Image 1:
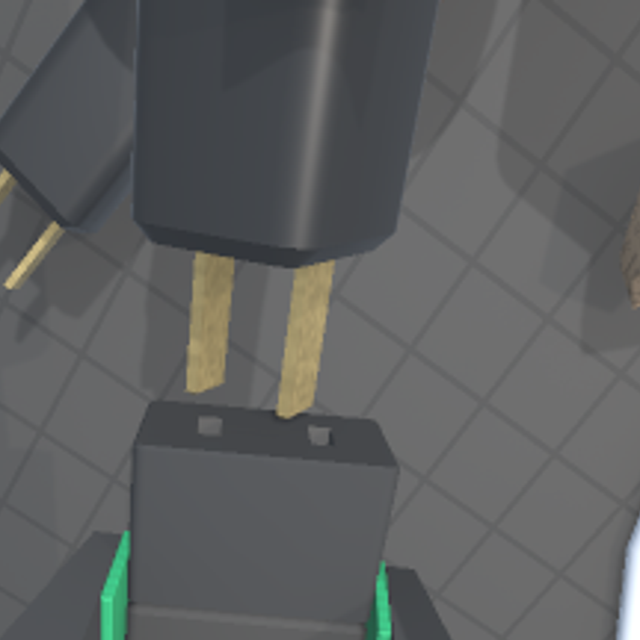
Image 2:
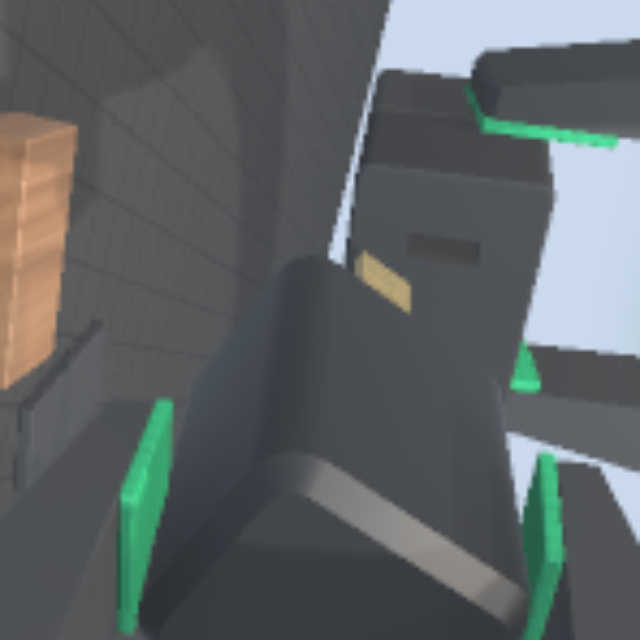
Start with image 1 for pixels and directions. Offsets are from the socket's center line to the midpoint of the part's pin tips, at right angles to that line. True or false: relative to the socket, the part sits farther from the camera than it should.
True
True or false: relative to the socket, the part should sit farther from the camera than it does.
False
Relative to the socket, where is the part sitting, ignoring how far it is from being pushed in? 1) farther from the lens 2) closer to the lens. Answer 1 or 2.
1
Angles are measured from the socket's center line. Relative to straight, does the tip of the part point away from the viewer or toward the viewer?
away
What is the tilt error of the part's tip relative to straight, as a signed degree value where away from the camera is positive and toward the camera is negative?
+3.4°
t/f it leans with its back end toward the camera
true
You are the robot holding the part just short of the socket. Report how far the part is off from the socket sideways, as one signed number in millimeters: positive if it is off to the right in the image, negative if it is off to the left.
-2.4 mm
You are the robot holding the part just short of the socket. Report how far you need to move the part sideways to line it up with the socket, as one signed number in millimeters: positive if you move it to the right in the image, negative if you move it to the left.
+2.4 mm
